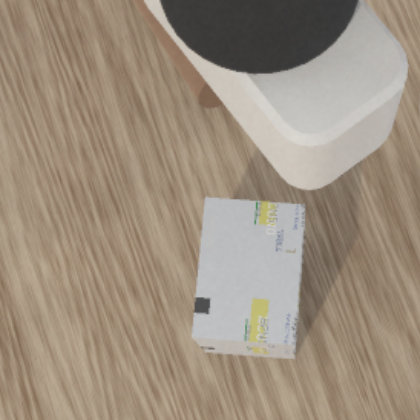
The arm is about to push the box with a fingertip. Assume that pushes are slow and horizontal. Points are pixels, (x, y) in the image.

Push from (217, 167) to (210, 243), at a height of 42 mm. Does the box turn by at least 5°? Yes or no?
Yes
